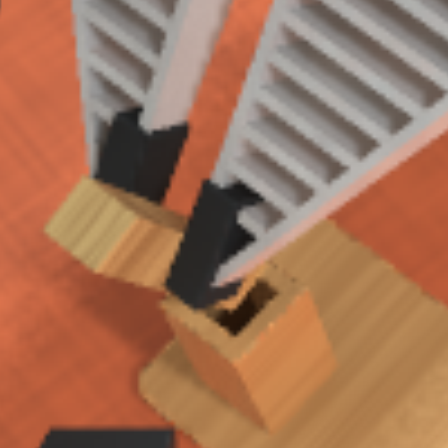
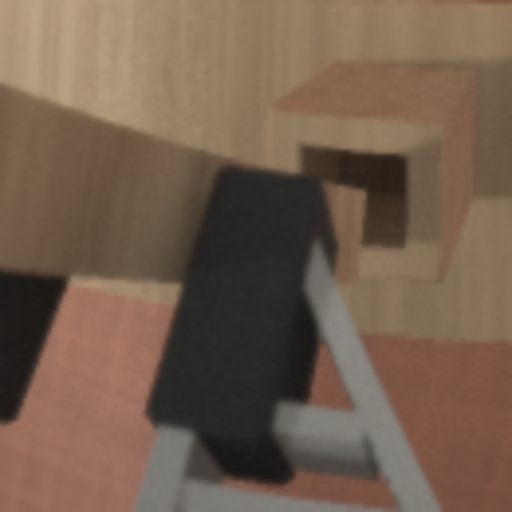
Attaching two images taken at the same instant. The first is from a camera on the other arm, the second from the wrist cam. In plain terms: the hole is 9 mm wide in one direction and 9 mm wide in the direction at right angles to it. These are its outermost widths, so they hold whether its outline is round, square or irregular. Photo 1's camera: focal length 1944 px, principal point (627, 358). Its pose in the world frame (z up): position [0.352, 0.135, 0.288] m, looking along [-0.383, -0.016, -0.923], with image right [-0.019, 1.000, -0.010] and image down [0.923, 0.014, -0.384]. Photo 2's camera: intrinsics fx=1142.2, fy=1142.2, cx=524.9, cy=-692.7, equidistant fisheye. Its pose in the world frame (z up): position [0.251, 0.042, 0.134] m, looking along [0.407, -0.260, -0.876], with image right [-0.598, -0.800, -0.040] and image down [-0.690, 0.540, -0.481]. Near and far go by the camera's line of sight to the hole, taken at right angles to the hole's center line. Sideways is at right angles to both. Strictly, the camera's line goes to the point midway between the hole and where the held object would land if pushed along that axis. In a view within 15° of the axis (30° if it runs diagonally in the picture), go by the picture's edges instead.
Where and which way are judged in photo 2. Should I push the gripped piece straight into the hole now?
No. Swing the gripped piece's rear end 16 degrees to the right and 12 degrees away from the viewer, pivoting on its tip. Move the gripped piece 1.0 mm to the right and 1.1 mm toward the viewer. Then slide it straight in.
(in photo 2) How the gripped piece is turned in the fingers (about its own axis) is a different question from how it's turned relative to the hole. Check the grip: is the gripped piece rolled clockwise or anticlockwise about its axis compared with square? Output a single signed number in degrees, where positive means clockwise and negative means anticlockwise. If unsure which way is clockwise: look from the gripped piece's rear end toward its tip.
1
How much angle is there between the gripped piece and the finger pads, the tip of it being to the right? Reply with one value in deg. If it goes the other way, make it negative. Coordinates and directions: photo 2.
8
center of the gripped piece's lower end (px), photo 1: (228, 271)
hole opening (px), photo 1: (233, 296)
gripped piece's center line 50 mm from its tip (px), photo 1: (93, 224)
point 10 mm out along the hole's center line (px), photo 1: (218, 266)
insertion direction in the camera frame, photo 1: [0.01, 0.38, 0.92]
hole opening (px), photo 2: (352, 199)
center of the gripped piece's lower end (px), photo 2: (311, 231)
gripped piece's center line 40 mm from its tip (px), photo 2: (36, 183)
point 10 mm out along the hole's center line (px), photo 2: (329, 230)
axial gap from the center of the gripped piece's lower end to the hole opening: 9.6 mm
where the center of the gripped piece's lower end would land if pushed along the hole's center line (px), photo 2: (336, 201)
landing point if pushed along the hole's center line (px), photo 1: (242, 299)
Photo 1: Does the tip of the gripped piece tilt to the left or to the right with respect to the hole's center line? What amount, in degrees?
right, 13 degrees
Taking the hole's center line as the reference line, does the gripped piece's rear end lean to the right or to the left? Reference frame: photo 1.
left
